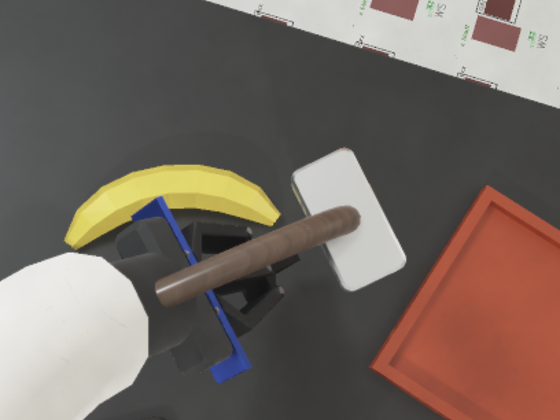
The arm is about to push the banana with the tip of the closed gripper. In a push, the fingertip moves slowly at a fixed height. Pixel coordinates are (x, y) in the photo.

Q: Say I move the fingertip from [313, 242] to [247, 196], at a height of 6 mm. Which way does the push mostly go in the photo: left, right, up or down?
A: left

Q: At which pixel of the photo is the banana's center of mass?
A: [168, 197]

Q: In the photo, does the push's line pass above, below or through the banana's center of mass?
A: Above it

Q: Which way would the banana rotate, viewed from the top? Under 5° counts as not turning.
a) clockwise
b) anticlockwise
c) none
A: b
